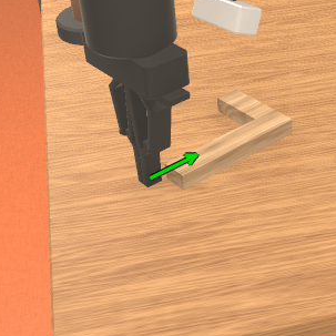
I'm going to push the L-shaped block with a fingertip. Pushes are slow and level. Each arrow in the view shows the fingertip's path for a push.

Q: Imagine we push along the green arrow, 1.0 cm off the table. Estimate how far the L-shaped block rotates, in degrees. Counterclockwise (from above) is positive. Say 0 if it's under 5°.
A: 0
